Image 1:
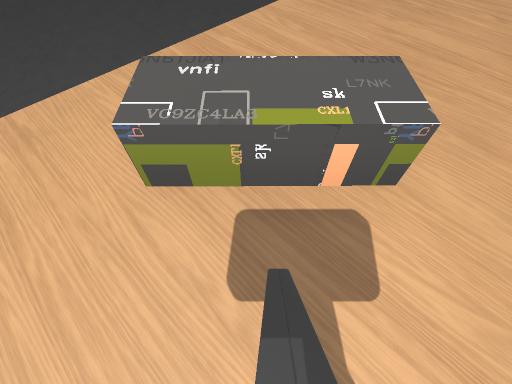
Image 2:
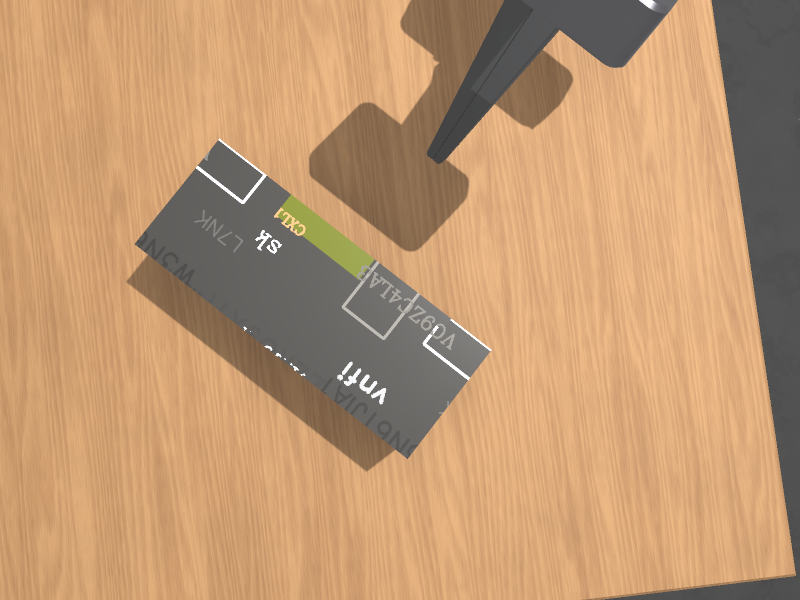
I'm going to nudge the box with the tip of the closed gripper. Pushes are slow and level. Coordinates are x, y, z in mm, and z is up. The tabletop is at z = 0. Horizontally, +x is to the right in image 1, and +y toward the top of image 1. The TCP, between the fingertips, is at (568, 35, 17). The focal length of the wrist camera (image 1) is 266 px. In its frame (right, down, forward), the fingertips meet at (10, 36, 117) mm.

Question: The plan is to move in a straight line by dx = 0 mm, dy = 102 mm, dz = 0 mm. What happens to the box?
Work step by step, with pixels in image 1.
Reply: The push goes from (277, 274) to (270, 120).
In image 1, it goes mostly up.
The center of mass is at (271, 122). Projected to the push's height, it's at (270, 131).
The push's line passes through the center of mass.
Pushing up, through the center of mass, slides it with almost no turn.
Answer: It slides along with almost no turn.

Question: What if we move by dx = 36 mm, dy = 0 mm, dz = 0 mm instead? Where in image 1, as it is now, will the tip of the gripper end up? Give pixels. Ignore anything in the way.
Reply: (358, 274)
